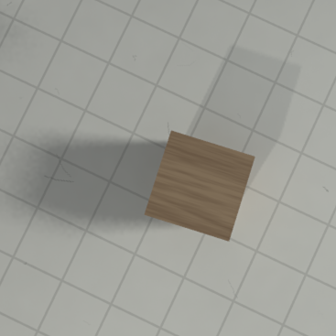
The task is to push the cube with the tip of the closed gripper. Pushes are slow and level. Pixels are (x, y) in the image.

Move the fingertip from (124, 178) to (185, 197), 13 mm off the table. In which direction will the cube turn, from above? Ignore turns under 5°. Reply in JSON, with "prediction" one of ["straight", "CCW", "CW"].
{"prediction": "CCW"}
